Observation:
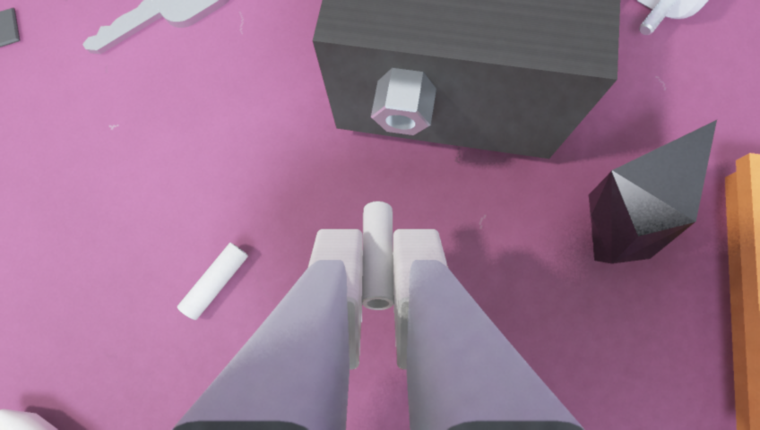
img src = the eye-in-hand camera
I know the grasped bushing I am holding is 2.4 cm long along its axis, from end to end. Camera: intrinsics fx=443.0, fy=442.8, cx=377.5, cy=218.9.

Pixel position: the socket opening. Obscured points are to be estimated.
(400, 122)
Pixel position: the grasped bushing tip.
(377, 210)
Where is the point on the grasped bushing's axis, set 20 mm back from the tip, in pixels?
(377, 285)
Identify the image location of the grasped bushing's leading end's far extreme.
(377, 218)
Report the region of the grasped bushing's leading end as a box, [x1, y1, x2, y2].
[363, 201, 392, 218]
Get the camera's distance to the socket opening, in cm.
11.3 cm
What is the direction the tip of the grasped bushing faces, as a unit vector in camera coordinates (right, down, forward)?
[0.00, -0.83, 0.56]
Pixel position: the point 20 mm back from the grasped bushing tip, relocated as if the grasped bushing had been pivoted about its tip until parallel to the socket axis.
(363, 292)
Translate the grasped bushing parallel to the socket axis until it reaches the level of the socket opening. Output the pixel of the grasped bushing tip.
(393, 125)
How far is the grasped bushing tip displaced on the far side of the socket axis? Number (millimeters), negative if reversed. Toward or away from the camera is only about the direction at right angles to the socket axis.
+2
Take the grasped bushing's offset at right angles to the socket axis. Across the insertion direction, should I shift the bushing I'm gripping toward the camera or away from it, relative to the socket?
I should shift it toward the camera.
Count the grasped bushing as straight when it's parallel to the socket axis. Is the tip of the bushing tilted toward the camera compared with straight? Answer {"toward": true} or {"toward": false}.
{"toward": false}
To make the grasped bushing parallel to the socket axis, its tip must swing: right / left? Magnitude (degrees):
Right, 8 degrees
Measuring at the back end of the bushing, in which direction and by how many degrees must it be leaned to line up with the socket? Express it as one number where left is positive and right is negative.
+8°
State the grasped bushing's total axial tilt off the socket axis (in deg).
22 degrees
